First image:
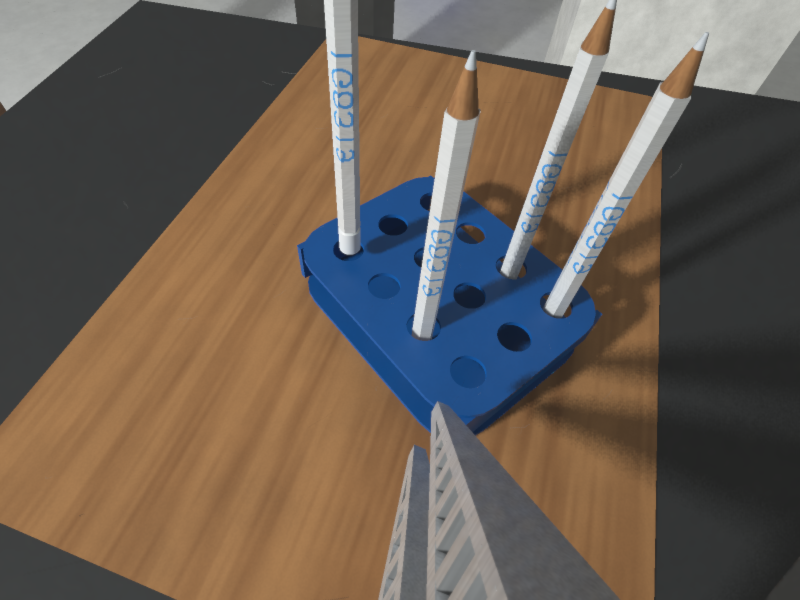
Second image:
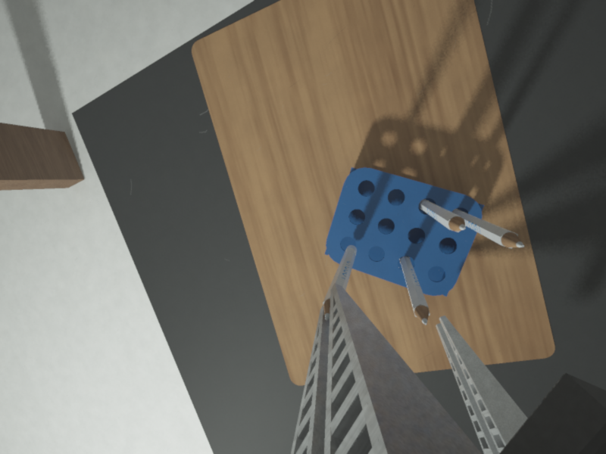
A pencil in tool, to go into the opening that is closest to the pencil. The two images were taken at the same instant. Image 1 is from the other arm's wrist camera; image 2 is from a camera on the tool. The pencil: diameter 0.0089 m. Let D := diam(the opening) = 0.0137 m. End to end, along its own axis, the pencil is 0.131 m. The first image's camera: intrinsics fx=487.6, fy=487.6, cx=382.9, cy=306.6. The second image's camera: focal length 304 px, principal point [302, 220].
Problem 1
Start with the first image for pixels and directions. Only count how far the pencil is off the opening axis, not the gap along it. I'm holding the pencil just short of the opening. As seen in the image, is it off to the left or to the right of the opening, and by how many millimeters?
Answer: To the right, 1 mm
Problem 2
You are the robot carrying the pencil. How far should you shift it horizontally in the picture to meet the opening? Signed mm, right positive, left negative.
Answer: -1 mm
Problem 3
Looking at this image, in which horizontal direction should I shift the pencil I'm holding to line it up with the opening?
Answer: To the left.
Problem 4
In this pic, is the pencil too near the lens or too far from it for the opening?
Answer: Too near
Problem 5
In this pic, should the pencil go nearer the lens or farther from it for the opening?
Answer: Farther
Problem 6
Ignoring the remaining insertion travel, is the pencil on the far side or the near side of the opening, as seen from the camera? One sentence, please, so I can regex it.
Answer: It is on the near side.
